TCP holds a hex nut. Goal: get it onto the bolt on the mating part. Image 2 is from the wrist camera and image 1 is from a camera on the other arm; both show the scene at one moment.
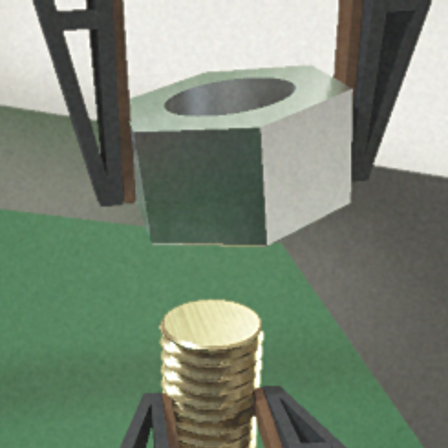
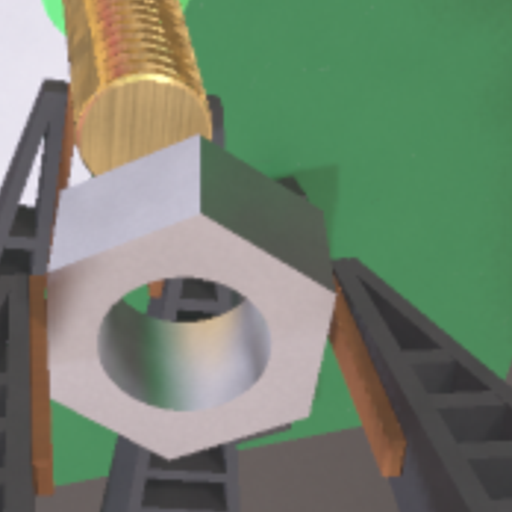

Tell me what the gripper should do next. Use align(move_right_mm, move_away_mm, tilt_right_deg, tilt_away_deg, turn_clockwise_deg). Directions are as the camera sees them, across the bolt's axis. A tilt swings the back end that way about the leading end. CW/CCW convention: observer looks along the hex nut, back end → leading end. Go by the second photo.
align(-2.2, -4.5, 7, 2, 0)
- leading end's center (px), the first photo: (237, 204)
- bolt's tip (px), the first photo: (211, 321)
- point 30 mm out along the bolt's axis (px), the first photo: (214, 160)
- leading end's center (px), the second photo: (184, 260)
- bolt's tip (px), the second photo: (144, 138)
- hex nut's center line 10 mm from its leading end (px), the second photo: (183, 309)
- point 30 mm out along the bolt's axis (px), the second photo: (167, 265)
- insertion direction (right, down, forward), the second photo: [-0.05, -0.63, 0.77]
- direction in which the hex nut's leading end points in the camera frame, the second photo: [0.07, -0.63, 0.77]
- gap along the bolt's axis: 2.37 cm
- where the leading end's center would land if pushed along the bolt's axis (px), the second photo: (164, 162)
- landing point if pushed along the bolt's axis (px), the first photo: (232, 330)
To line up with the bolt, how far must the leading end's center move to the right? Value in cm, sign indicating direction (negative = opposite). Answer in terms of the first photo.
-0.40
